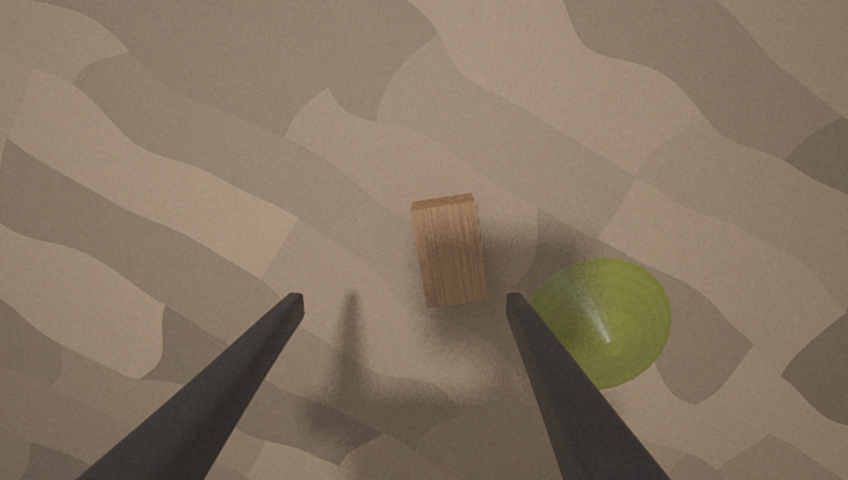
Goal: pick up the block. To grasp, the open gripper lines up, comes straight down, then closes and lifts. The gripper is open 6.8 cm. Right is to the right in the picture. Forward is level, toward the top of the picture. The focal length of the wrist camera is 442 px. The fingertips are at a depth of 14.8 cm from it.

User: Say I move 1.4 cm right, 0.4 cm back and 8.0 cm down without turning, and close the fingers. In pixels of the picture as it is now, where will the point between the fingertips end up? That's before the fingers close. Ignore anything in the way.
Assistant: (442, 245)

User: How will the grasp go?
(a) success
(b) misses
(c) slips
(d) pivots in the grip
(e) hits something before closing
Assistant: a
